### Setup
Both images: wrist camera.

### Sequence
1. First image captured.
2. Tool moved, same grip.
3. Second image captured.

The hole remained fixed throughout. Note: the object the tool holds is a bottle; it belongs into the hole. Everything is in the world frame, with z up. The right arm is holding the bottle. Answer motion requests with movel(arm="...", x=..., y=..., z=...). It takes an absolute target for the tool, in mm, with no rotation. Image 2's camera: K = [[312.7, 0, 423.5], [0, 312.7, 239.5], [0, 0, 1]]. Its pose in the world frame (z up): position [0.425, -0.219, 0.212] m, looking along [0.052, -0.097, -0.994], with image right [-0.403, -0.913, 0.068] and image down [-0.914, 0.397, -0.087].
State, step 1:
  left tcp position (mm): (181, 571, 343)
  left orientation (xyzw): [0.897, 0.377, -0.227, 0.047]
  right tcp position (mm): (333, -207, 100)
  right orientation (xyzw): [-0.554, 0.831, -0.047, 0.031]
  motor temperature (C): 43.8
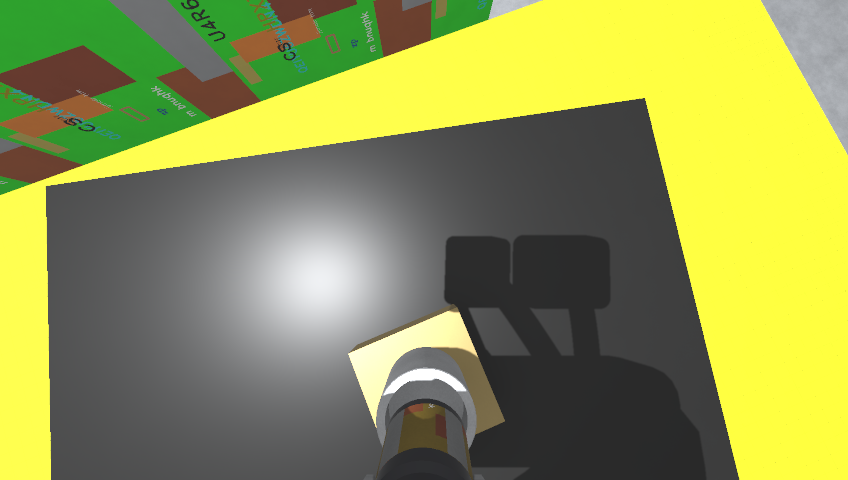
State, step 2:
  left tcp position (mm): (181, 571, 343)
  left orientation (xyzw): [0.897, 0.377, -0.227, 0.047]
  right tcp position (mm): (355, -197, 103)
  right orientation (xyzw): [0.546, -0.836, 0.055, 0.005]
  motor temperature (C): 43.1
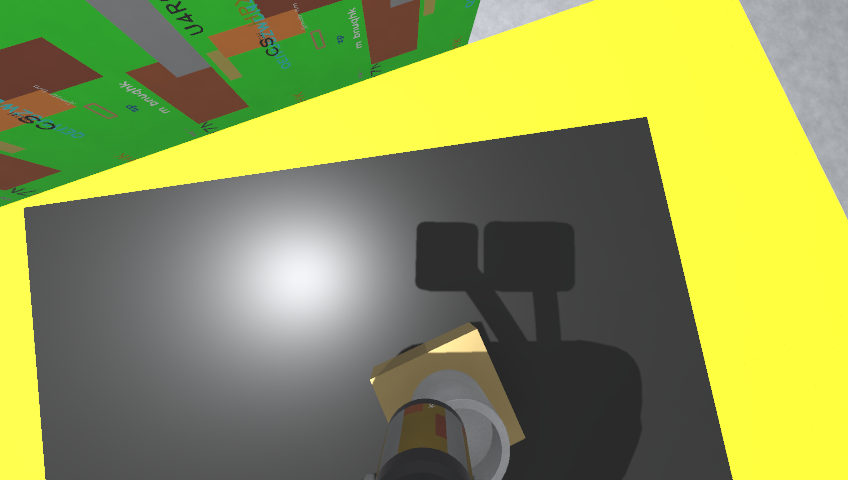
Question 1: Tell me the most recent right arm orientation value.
[0.546, -0.836, 0.055, 0.005]

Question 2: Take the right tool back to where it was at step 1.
movel(arm="right", x=333, y=-207, z=100)
